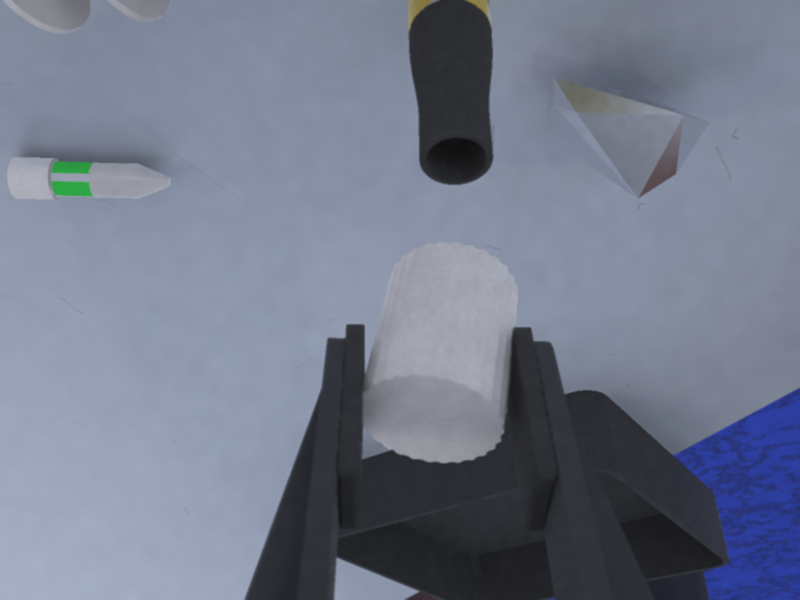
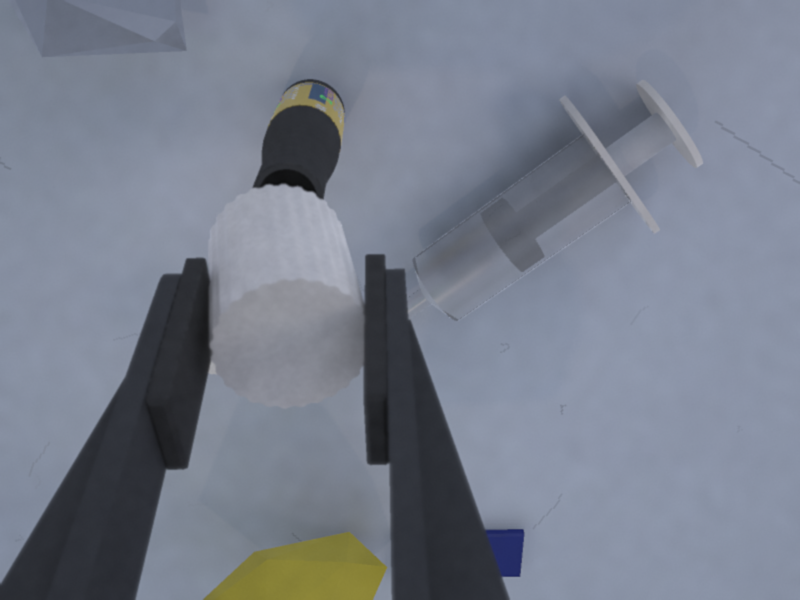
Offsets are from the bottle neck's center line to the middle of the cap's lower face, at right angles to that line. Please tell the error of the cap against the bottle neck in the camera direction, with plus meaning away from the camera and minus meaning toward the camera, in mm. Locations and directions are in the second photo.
-2.1 mm

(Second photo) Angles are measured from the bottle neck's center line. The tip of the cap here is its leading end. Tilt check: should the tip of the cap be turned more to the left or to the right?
right

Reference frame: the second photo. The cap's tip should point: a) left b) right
b

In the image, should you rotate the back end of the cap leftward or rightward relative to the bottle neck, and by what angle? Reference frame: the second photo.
Leftward, 12°

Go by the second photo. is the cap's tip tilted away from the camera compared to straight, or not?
no

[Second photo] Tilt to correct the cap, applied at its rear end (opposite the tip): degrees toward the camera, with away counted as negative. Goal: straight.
4°

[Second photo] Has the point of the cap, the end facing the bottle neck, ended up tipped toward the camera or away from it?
Toward the camera
